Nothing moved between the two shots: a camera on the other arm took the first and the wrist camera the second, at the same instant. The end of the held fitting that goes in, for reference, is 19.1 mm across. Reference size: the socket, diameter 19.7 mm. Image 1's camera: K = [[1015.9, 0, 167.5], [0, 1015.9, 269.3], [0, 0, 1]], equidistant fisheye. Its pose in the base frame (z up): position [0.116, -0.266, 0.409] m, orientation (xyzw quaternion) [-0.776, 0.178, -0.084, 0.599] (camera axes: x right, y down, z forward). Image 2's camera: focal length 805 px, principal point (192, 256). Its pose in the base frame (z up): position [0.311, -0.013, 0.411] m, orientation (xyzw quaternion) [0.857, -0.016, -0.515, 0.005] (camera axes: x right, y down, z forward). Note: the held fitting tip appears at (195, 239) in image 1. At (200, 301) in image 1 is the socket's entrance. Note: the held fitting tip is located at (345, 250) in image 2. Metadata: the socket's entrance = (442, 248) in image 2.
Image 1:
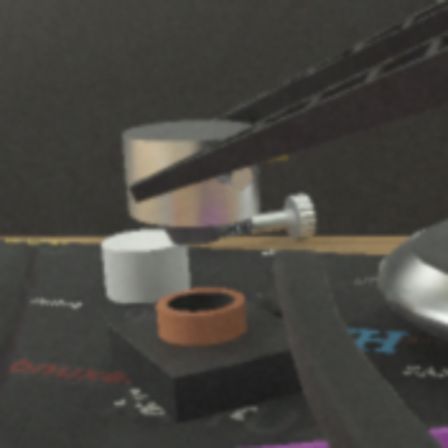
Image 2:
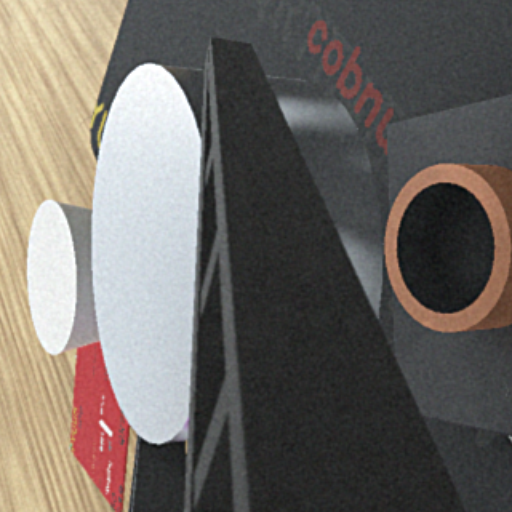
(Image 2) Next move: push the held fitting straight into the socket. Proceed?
Yes. It's lined up and straight, so push it straight in.
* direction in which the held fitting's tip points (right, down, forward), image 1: [0.08, 0.96, 0.26]
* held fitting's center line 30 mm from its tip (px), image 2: (149, 253)
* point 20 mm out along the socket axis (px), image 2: (335, 250)
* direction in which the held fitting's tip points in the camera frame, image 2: [0.88, -0.02, 0.47]
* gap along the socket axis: 18 mm
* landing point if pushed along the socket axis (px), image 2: (442, 247)
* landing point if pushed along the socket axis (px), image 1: (200, 301)
